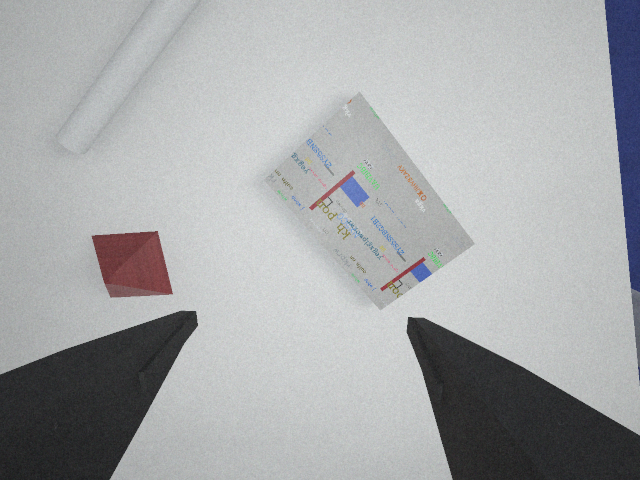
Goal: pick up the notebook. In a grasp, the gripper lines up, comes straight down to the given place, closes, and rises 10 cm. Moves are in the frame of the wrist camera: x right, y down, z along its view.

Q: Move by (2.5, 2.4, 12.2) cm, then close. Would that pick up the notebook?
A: No

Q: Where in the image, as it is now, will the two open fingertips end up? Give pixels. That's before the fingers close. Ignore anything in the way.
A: (295, 307) and (393, 310)

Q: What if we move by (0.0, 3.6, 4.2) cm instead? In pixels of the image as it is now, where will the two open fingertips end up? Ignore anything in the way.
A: (232, 368) and (381, 373)
